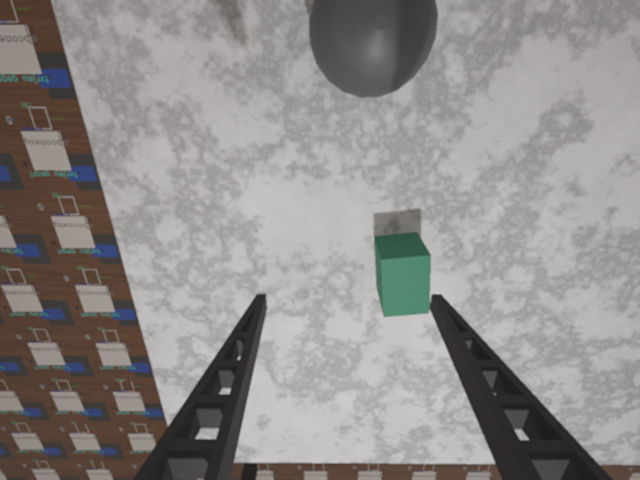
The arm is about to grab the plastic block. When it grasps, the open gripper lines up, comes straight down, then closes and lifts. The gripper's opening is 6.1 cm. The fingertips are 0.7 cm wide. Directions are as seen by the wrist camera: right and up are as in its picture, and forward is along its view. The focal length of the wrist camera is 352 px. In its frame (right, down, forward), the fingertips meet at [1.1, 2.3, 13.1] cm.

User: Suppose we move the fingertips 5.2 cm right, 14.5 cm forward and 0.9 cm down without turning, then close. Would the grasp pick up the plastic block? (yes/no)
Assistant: yes

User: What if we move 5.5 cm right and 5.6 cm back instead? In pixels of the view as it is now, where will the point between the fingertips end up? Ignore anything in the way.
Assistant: [629, 347]

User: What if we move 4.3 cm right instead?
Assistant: [462, 301]

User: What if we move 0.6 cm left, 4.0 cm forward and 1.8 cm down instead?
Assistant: [330, 323]

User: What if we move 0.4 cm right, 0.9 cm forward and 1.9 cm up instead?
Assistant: [357, 250]

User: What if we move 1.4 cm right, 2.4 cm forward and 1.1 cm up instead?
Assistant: [376, 267]

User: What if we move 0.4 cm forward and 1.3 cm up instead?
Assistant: [347, 265]

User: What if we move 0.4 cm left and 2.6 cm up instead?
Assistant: [336, 230]
